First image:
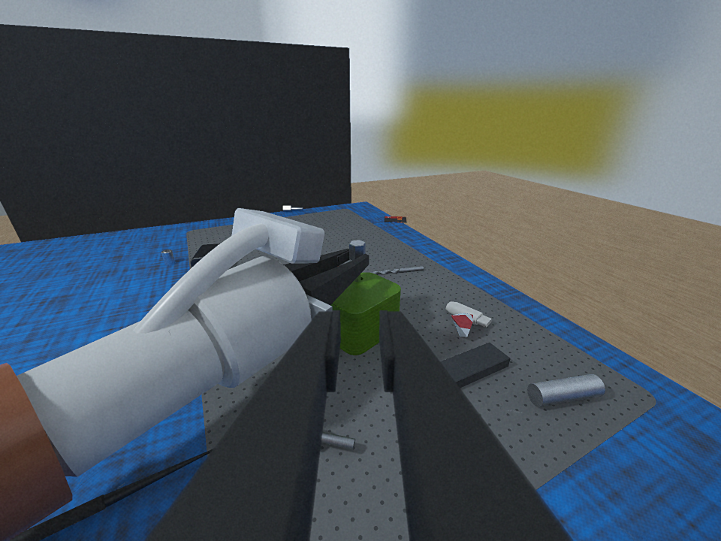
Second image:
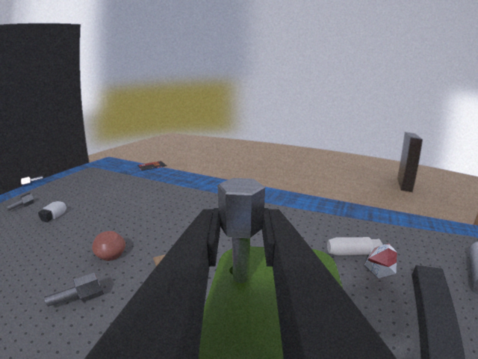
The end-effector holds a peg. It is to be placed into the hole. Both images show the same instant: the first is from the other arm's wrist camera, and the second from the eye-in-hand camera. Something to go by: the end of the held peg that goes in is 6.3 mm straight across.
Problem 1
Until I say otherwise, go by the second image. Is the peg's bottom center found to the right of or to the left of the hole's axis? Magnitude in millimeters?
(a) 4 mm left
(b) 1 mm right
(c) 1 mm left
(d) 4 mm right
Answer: b
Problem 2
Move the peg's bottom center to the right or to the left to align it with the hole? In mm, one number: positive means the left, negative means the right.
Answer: +1
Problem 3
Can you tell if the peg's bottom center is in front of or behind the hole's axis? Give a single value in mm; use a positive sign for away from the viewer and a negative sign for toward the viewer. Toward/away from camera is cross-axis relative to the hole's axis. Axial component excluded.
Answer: -5
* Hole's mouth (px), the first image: [359, 278]
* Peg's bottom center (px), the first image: [357, 280]
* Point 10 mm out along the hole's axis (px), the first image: [359, 269]
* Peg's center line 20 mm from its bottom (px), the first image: [357, 261]
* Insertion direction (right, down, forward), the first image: [0.00, 0.89, 0.46]
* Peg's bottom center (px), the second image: [241, 277]
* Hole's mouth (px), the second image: [237, 270]
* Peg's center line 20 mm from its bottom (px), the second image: [241, 233]
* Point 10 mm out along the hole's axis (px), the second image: [237, 250]
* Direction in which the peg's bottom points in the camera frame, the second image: [0.00, 0.94, 0.34]
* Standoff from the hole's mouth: 1 mm
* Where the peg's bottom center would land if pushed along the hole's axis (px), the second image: [241, 279]
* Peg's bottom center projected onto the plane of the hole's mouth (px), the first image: [357, 281]
